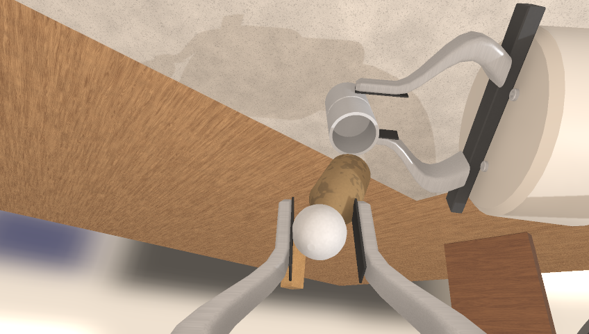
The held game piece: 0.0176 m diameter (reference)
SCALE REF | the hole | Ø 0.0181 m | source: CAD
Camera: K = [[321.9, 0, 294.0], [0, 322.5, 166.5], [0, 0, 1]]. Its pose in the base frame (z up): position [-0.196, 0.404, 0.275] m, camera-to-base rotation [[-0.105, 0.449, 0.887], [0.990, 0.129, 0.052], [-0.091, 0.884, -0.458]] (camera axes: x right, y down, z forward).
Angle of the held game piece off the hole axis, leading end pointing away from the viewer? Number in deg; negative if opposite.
16

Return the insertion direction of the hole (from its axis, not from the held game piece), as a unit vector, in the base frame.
[0.48, 0.00, -0.88]

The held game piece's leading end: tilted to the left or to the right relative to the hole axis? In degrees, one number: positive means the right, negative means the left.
14

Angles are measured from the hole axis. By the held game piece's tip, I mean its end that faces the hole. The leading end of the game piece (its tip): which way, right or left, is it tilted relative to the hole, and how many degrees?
Right, 14°

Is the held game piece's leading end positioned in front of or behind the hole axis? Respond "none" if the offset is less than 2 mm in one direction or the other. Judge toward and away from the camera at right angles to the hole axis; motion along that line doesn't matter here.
behind

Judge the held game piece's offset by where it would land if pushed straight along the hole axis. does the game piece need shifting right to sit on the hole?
yes

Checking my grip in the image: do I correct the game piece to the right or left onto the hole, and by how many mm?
Right, 5.5 mm
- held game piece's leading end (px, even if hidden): [348, 173]
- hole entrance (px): [354, 135]
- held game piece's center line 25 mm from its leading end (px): [334, 201]
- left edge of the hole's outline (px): [332, 140]
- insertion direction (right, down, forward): [0.03, -0.56, 0.83]
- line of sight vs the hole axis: 30°
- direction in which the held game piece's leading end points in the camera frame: [0.34, -0.36, 0.87]
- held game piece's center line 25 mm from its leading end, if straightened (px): [356, 216]
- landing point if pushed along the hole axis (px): [346, 159]
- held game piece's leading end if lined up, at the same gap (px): [357, 148]
